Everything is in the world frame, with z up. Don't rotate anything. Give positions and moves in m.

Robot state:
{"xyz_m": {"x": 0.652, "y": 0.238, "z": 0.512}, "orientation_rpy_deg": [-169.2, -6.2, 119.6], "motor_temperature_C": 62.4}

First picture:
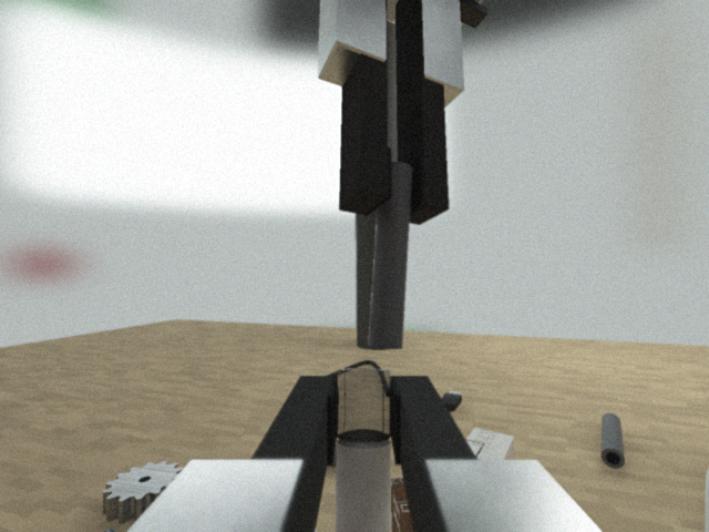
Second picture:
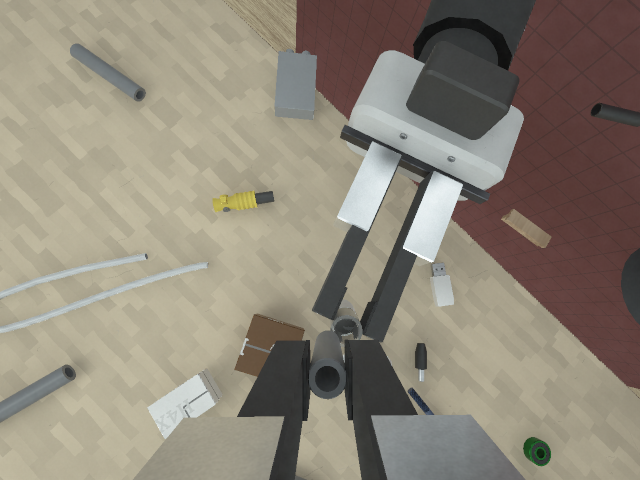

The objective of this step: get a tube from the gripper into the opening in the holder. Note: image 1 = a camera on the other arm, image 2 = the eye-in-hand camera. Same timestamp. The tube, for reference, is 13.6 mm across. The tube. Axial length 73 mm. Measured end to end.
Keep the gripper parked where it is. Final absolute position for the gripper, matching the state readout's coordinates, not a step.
{"x": 0.652, "y": 0.238, "z": 0.512}

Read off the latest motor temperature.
62.4 C
